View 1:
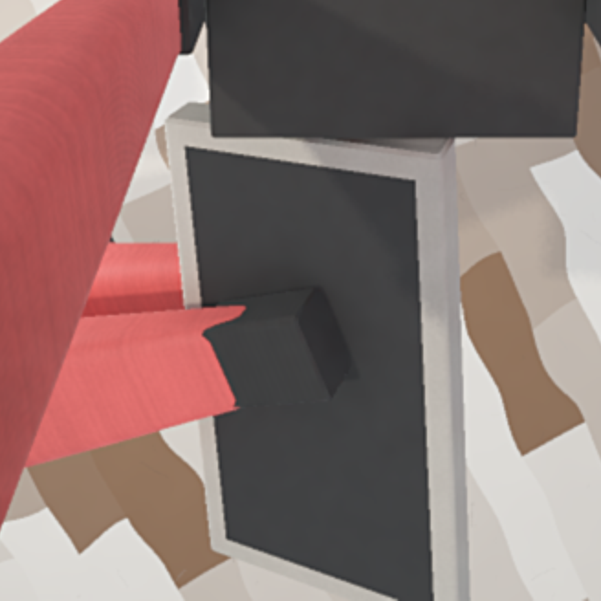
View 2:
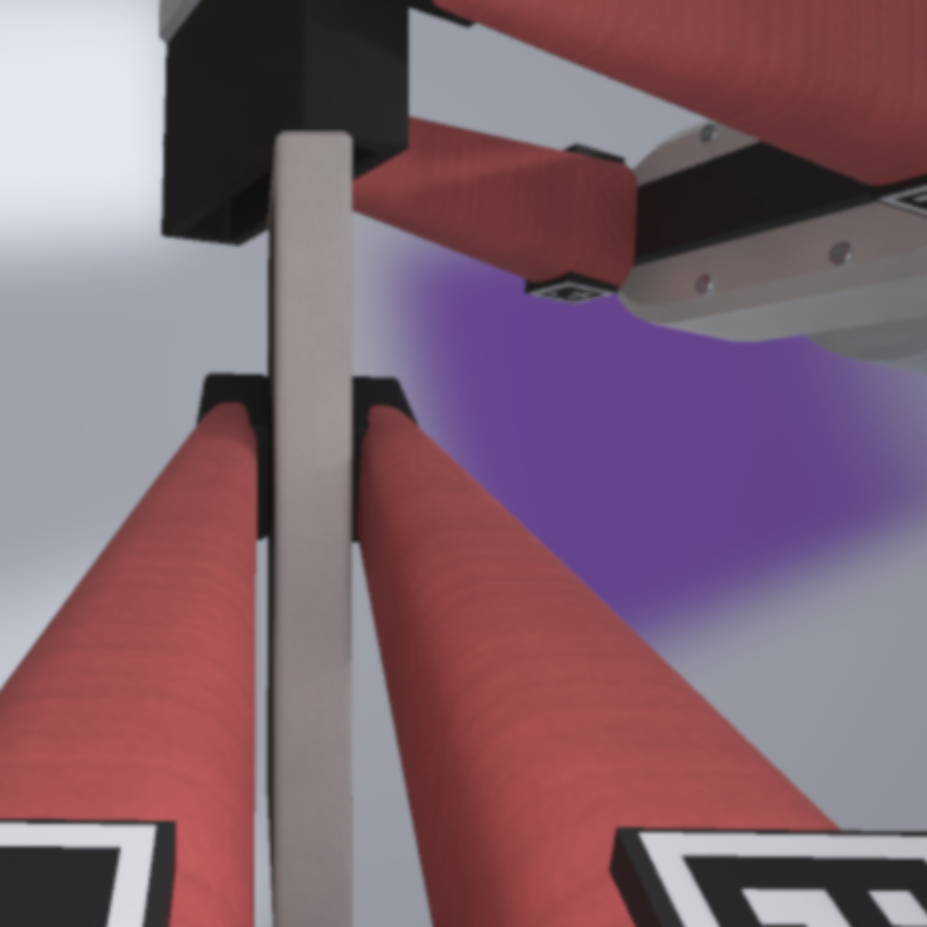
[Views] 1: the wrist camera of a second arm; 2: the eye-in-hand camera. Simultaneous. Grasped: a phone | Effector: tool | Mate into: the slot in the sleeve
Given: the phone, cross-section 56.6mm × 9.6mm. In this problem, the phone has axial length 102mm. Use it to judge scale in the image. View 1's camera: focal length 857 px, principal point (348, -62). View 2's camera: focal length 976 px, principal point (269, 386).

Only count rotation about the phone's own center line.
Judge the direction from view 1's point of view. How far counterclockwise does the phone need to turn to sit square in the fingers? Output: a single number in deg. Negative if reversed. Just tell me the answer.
0
